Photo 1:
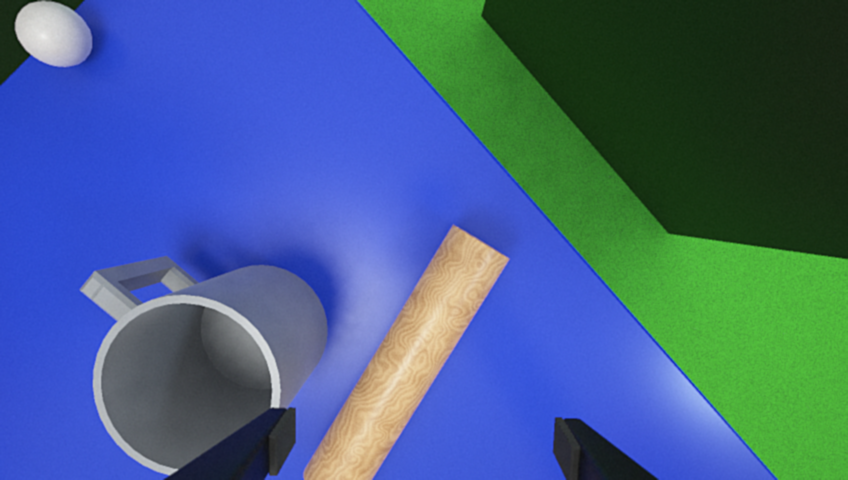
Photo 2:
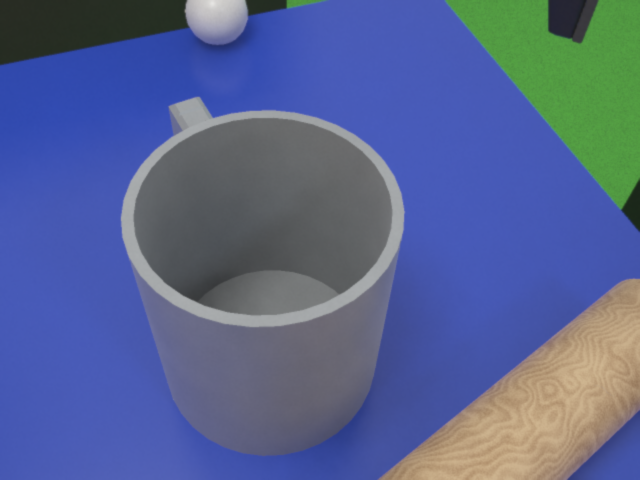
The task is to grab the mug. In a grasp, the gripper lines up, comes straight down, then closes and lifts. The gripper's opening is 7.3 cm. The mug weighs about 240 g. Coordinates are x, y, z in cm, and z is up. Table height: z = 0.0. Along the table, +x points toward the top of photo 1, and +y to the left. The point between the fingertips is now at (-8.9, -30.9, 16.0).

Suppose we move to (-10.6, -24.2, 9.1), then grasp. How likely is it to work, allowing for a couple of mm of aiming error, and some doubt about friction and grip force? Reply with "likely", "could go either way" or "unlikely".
could go either way

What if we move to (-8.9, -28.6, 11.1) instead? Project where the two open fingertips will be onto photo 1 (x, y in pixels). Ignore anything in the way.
(276, 363) and (462, 369)
